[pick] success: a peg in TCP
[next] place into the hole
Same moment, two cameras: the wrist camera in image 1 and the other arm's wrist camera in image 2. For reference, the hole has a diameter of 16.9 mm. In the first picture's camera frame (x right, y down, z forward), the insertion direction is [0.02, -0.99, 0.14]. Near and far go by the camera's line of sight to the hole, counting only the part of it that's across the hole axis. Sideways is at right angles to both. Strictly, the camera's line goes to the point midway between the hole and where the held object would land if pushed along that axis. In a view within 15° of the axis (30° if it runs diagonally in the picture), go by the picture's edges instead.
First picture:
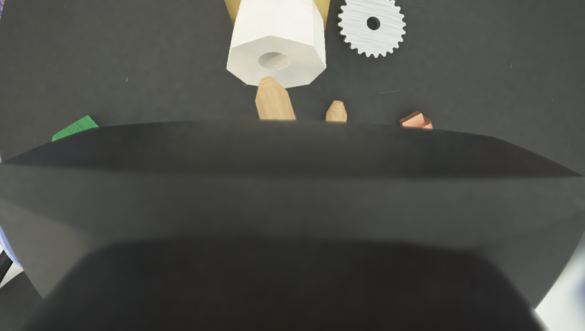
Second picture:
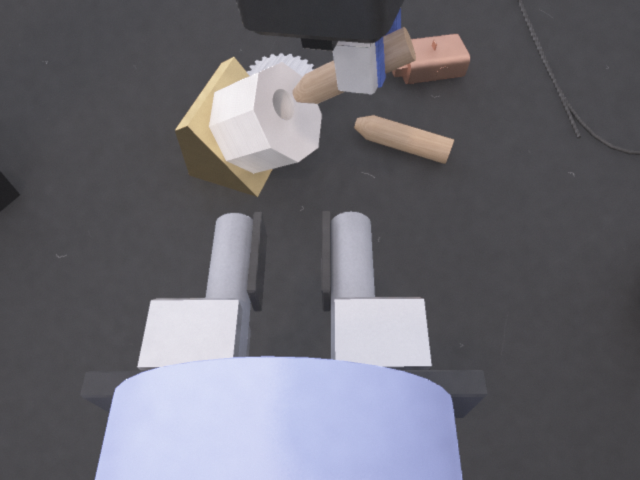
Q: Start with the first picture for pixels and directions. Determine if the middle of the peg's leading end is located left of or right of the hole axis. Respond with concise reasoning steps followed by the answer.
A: Tip at (266, 79), hole at (274, 61)
Gap along the axis ≈ 13.3 mm
Pushed straight in, it lands at (268, 57)
Its miss has a component of 6.1 px left
Scale that way ≈ 1.95 px/mm
Offset = 6.1 / 1.95 = 3.1 mm
Answer: left
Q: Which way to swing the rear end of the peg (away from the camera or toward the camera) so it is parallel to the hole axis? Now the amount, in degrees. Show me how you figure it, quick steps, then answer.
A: Tip at (266, 79)
20 mm back along its center line: (277, 117)
If it were straight, that would be at (263, 118)
The difference has a component of 0.7 px away from the camera
At about 0.73 px/mm, that's 0.7 / 0.73 = 1.0 mm
Its rear end leans asin(1.0 / 20) = 3° that way, so its tip points toward the camera
Answer: toward, 3°
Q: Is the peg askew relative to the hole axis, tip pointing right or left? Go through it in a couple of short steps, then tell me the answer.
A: Tip at (266, 79)
20 mm back along its center line: (277, 117)
If it were straight, that would be at (263, 118)
The difference has a component of 13.4 px right
At about 2.19 px/mm, that's 13.4 / 2.19 = 6.1 mm
Its rear end leans asin(6.1 / 20) = 18° that way, so its tip points left
Answer: left
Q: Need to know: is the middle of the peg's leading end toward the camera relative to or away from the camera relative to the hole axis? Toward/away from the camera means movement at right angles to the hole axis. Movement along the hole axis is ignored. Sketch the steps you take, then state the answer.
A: The first picture: tip at (266, 79), hole at (274, 61)
The second picture: tip at (295, 96), hole at (283, 104)
Let g be the gap along the axis, d the offset away from the first picture's camera, and s the offset to the right in the first picture
s ≈ -3.1 mm
In the first picture it looks 9.2 mm out along the axis: 0.83 g + 0.56 d + 0.01 s = 9.2
In the second picture it looks -2.0 mm across the axis (down is positive): 0.94 d - 0.35 s = -2.0
Solving: g = 13.3 mm, d = -3.3 mm
Answer: toward
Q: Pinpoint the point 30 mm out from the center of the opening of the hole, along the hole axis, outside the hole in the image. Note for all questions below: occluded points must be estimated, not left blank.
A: (270, 114)
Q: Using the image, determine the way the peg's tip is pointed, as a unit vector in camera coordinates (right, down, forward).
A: [-0.28, -0.96, 0.05]
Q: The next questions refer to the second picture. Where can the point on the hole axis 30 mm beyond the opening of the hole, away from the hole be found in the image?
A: (326, 89)
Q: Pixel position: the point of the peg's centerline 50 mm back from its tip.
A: (385, 55)
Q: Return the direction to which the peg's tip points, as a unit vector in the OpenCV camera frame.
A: [-0.87, 0.26, 0.42]
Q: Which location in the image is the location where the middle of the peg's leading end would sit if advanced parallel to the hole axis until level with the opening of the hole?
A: (277, 102)
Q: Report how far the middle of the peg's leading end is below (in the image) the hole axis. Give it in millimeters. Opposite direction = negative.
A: -2.0
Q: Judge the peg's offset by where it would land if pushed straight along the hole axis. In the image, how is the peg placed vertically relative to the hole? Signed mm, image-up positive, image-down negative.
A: +2.0 mm
